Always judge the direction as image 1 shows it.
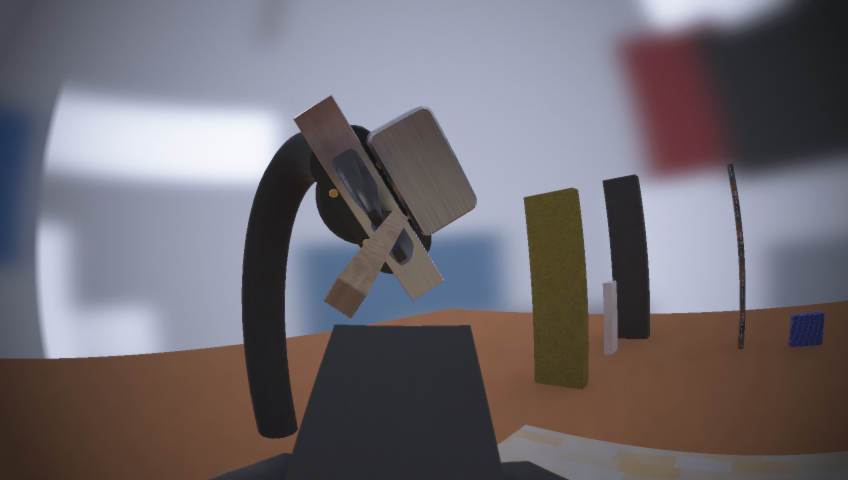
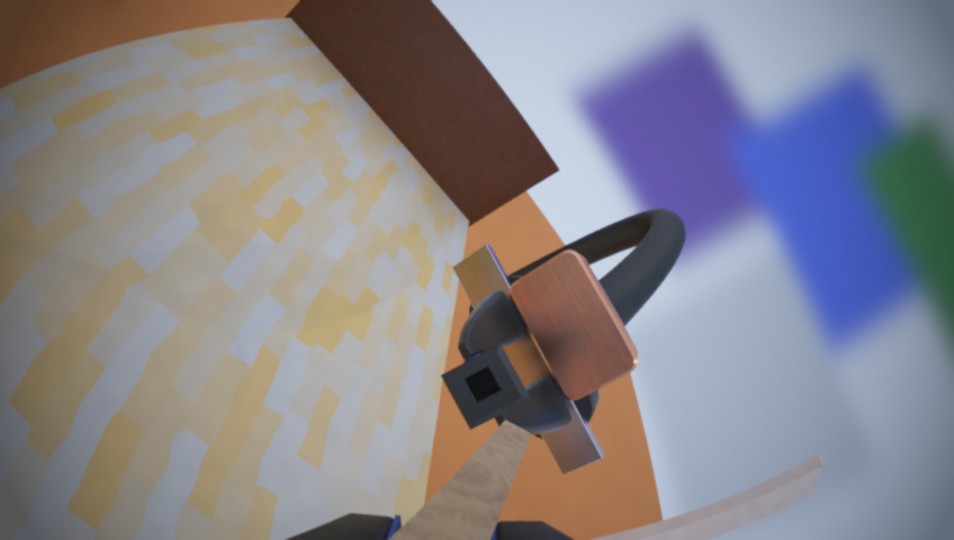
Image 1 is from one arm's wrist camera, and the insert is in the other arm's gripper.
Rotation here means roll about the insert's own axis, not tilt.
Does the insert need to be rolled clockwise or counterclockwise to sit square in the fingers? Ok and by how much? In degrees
Clockwise, 28°
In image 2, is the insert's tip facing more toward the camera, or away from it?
Away
